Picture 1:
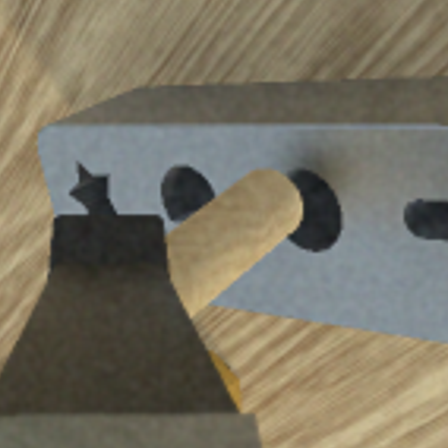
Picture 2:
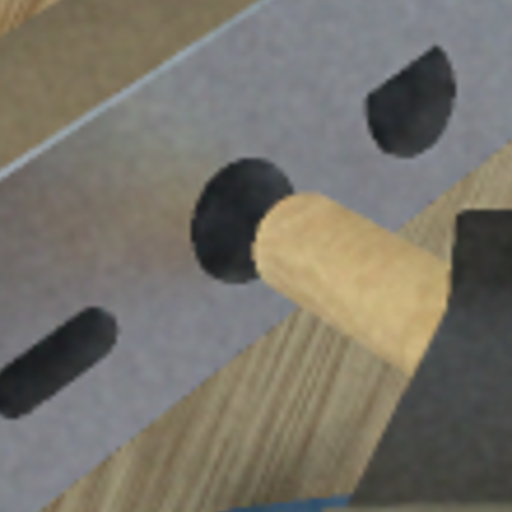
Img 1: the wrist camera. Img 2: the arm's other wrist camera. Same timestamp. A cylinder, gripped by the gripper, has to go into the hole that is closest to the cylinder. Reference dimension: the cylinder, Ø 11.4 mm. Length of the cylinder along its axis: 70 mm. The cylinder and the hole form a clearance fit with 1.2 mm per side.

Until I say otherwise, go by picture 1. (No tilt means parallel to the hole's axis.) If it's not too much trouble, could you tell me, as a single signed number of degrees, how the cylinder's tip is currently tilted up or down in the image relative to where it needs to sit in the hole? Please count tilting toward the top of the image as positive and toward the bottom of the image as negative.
+6°
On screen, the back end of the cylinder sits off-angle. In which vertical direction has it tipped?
Down
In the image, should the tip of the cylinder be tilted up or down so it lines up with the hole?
down
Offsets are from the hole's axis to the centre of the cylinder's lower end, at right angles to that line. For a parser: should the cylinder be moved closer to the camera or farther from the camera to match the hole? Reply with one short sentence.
It should be moved closer to the camera.
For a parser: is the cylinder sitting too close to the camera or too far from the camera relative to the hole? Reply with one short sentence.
It is too far from the camera.
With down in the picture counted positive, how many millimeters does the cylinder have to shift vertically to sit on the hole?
4 mm
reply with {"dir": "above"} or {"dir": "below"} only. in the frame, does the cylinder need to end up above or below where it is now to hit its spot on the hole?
{"dir": "below"}
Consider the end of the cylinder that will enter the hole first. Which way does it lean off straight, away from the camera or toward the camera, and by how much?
Away from the camera, 6°
